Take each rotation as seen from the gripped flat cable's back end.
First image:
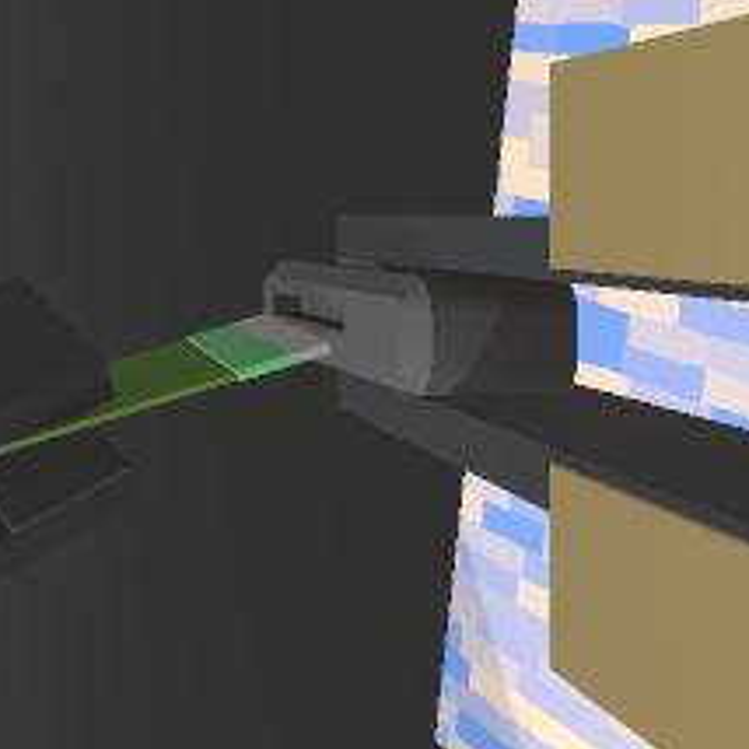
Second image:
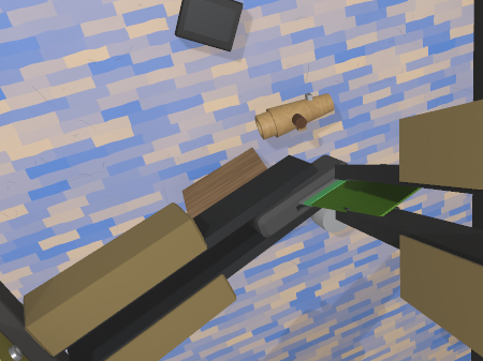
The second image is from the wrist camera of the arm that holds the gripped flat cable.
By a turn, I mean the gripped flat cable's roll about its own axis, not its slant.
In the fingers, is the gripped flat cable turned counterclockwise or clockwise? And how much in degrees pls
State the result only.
28° counterclockwise
